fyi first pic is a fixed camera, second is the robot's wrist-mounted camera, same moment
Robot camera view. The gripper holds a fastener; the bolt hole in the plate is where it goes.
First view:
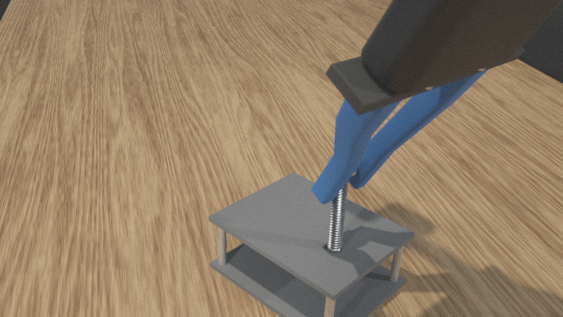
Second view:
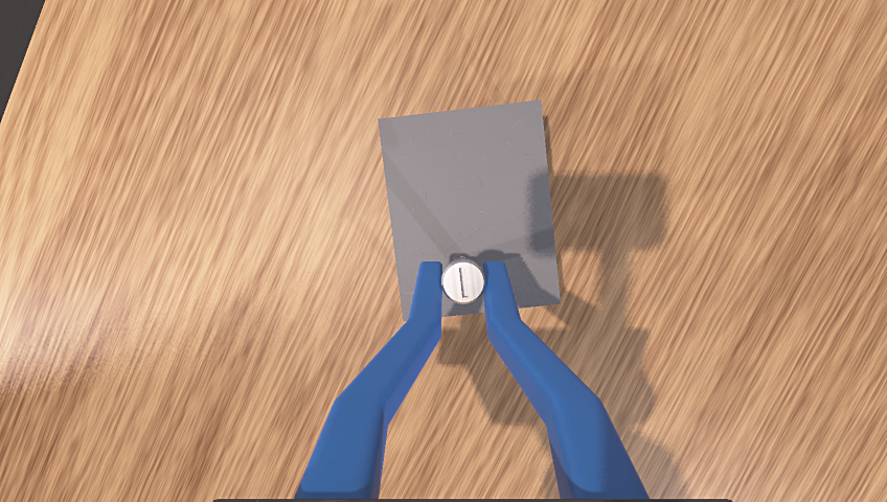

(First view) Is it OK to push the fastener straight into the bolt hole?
Yes. It's lined up and straight, so slide it straight in.
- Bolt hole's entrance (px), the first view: (333, 247)
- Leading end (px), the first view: (334, 247)
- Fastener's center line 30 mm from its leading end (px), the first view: (338, 200)
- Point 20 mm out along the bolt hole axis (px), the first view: (336, 217)
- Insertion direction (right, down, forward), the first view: [-0.04, 0.87, 0.49]
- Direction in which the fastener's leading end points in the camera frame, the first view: [-0.03, 0.87, 0.49]
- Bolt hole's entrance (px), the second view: (460, 264)
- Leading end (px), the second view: (461, 264)
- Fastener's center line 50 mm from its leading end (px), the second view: (463, 280)
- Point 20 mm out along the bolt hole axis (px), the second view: (461, 269)
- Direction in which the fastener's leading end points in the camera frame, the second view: [0.01, -0.09, 1.00]
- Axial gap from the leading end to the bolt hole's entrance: 0.2 mm
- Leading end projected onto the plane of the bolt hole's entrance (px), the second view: (461, 264)
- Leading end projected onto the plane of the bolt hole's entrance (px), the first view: (334, 247)
